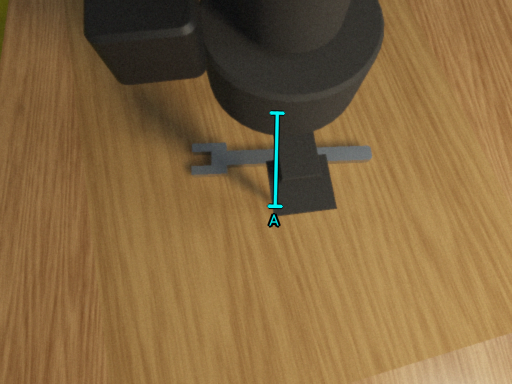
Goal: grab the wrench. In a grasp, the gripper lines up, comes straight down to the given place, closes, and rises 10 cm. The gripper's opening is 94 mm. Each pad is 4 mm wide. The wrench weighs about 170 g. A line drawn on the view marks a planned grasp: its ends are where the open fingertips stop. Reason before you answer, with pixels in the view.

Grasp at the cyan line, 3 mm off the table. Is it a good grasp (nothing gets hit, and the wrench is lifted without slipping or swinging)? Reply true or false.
Open fingertips: (275, 206) and (277, 113)
Way in: clear.
The fingers overlap it by 5 mm from their tips.
Width at the pads: 13 mm
Once gripped, the pads press on it head-on.
Weight: about 170 g
Center of mass: (273, 157), 3 mm horizontally from the middle of where it's gripped
The pads can hold that.
Answer: true
